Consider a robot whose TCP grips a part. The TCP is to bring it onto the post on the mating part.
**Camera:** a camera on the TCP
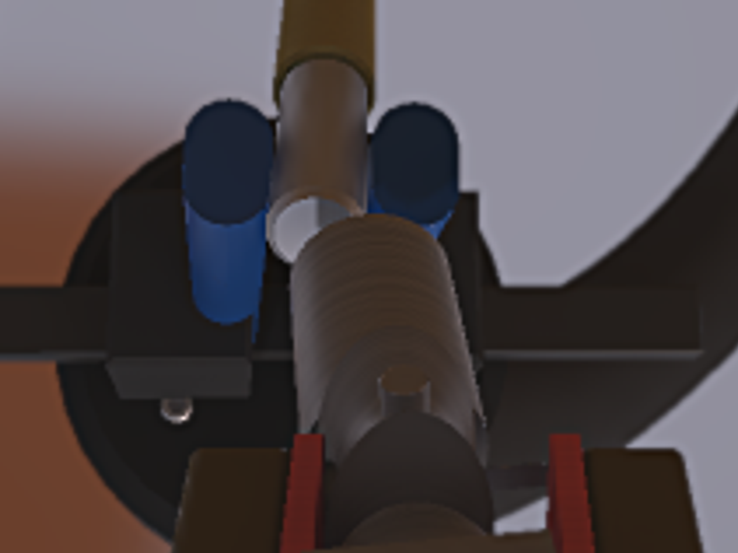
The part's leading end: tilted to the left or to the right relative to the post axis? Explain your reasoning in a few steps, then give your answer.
Leading end at (369, 279)
30 mm back along its center line: (405, 514)
If it were straight, that would be at (368, 512)
The difference has a component of 36.6 px to the right
At about 13.5 px/mm, that's 36.6 / 13.5 = 2.7 mm
Its rear end leans asin(2.7 / 30) = 5° that way, so its leading end points to the left
=> Left
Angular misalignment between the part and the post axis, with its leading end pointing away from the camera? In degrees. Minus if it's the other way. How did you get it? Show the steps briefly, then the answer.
If it were straight, the part would be seen about 35° from end-on
It's seen about 36° from end-on
Its rear end leans 36 - 35 = 1° further from the camera, so its leading end points nearer to the camera
=> -1
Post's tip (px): (315, 233)
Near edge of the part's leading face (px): (372, 211)
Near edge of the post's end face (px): (316, 198)
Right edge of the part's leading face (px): (448, 277)
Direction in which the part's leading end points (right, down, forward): [-0.13, -0.47, 0.87]
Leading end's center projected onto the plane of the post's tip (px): (369, 233)
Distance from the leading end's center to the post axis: 5.1 mm
